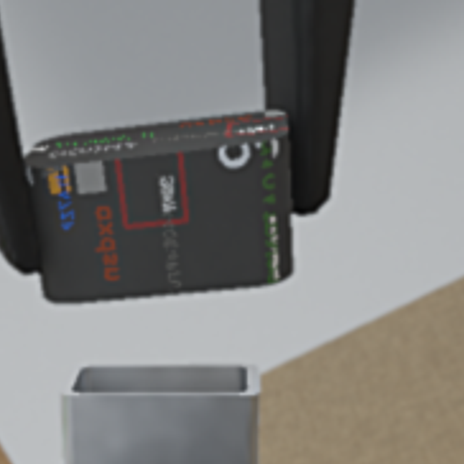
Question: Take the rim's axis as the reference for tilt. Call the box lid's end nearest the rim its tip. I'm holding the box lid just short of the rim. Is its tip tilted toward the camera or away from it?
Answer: Away from the camera.
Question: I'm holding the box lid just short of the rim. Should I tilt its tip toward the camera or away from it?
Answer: Toward the camera.
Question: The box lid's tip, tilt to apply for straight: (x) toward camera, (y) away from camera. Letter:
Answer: x
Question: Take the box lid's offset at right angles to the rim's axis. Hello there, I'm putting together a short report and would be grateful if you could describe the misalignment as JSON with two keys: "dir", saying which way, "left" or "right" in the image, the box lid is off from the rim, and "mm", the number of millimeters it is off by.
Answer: {"dir": "right", "mm": 1.2}
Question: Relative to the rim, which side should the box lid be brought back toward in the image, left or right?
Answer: Left
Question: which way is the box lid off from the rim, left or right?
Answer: right
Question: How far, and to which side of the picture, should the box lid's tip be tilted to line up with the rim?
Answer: 5° to the left
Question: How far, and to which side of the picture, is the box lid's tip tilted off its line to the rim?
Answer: 5° to the right
